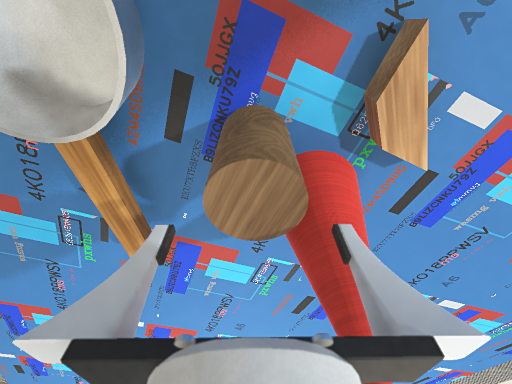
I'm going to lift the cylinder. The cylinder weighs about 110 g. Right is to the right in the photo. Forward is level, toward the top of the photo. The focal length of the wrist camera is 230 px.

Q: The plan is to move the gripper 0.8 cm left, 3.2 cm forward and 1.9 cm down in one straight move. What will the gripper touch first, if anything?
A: Nothing

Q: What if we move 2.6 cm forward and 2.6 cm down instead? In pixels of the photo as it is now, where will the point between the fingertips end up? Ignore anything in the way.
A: (253, 158)

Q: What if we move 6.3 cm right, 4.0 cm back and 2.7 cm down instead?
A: (342, 239)
